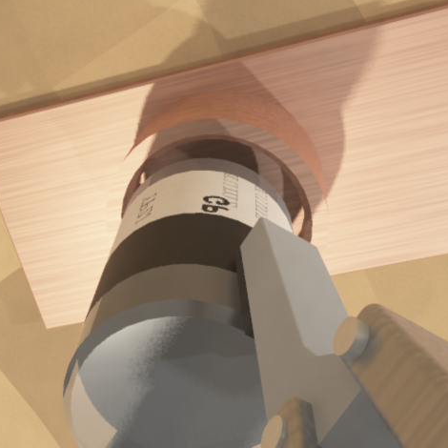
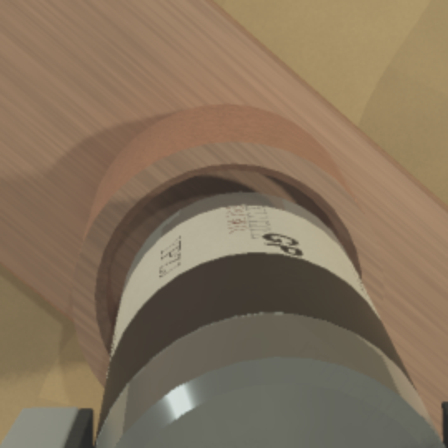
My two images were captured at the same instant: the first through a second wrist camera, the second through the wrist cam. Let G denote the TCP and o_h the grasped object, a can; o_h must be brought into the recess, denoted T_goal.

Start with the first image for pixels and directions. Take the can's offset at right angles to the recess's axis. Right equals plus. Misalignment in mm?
-1.6 mm

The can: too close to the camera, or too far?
Too far

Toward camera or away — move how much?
1.4 mm toward the camera.

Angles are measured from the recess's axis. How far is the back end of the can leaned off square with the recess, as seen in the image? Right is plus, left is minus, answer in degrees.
3.5°
